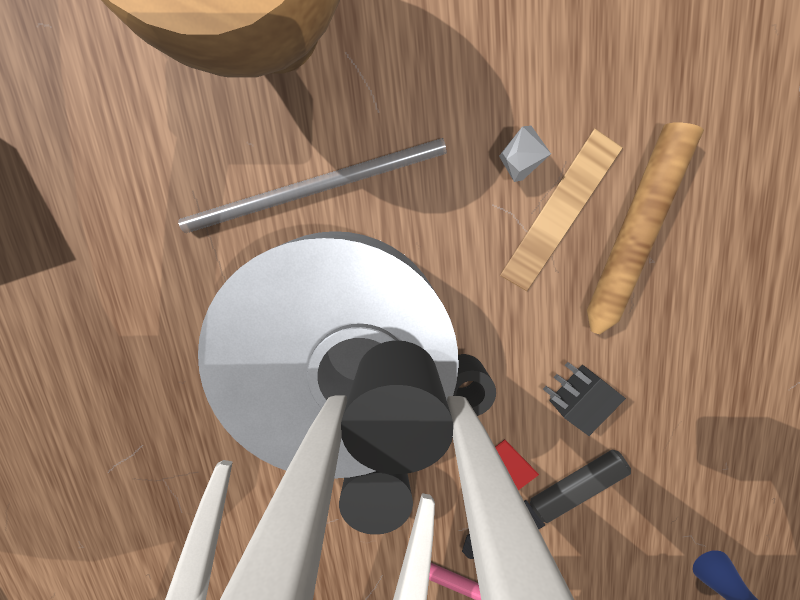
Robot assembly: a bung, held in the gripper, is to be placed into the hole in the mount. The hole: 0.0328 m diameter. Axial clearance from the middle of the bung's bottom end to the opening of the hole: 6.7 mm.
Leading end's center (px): (397, 375)
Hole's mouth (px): (359, 377)
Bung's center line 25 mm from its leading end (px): (397, 421)
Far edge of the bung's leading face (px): (396, 407)
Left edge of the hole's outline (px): (317, 377)
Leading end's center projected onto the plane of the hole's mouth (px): (396, 368)
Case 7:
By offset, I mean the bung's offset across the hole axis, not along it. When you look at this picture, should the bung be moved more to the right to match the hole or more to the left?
left
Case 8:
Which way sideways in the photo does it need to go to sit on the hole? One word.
left
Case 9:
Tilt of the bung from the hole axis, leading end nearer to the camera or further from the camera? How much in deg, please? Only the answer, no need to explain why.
Nearer, 9°
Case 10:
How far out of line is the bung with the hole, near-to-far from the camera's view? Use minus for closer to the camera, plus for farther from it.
-4.1 mm
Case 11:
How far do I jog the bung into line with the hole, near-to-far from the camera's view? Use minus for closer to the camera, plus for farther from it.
+4.1 mm
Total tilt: 9°
